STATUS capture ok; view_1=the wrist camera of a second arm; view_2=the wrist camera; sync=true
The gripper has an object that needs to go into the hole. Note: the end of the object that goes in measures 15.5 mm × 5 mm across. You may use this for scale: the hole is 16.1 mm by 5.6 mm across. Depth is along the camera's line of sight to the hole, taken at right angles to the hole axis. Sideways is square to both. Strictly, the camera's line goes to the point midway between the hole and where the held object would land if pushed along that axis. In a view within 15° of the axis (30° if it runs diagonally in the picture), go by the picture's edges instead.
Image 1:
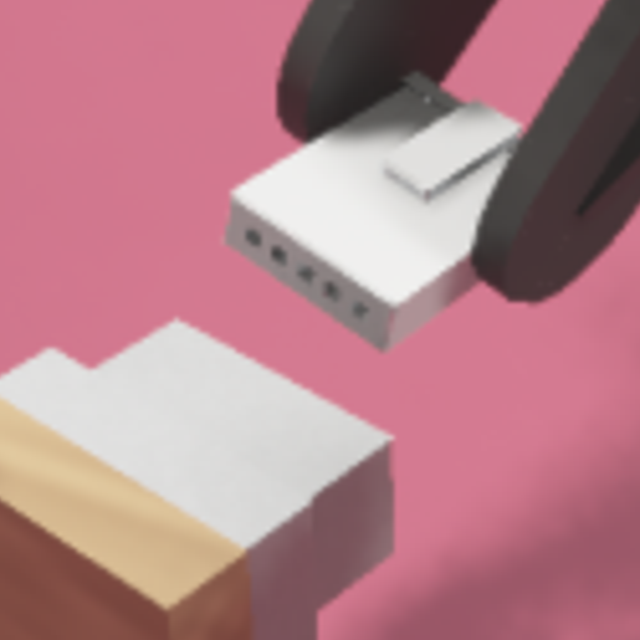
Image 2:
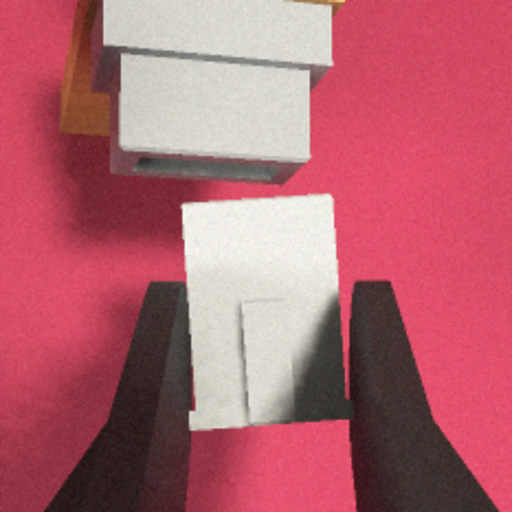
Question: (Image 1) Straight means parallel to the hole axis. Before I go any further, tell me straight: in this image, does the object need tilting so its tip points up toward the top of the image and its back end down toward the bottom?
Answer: Yes
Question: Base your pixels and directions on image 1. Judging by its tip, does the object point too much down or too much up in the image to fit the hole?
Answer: down
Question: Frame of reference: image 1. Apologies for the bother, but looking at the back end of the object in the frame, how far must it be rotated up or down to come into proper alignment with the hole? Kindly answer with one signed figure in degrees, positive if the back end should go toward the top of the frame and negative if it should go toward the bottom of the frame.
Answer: -2°
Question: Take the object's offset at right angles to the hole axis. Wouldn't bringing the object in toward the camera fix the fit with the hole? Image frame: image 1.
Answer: No
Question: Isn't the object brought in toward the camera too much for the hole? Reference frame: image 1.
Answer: Yes
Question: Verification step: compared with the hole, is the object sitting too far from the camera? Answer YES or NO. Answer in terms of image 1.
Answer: NO
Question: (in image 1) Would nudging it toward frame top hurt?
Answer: Yes
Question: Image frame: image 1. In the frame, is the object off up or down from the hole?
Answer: up
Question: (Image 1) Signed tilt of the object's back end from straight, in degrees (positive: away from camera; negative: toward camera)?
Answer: +5°
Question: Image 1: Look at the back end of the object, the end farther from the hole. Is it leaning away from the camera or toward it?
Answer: Away
